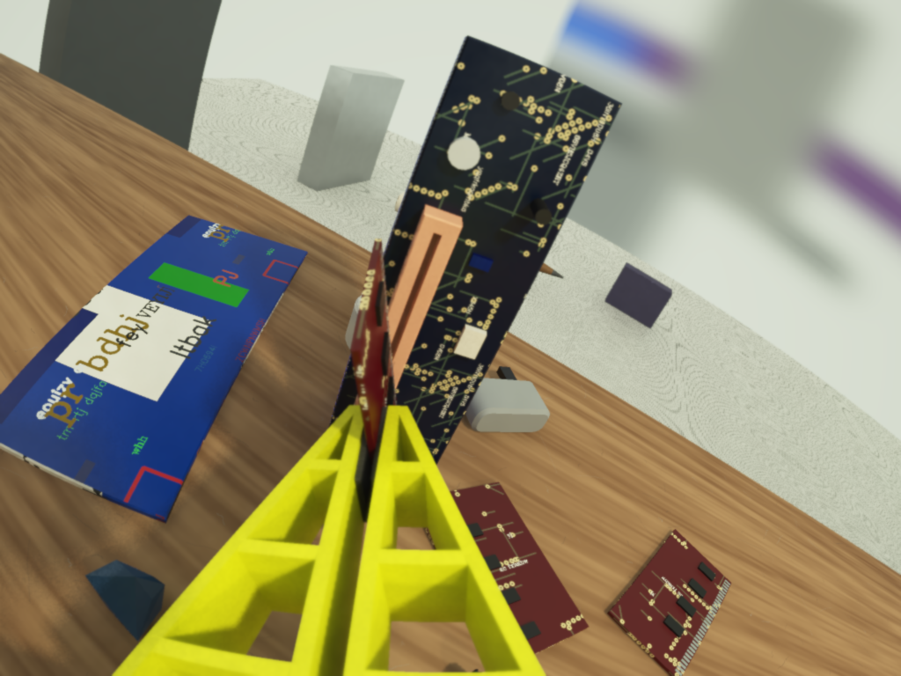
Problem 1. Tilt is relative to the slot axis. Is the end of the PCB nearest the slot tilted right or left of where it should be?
left

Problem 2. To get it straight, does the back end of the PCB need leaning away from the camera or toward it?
Toward the camera

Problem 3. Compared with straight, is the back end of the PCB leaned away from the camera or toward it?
Away from the camera

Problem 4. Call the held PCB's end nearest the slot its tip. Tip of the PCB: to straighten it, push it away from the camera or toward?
Away

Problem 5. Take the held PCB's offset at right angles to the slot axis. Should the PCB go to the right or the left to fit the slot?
It should go to the right.

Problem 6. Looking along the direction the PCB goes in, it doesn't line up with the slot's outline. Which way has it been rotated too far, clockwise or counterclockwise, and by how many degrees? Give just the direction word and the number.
counterclockwise 20.8

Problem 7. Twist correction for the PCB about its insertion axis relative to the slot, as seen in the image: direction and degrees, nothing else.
clockwise 20.8°
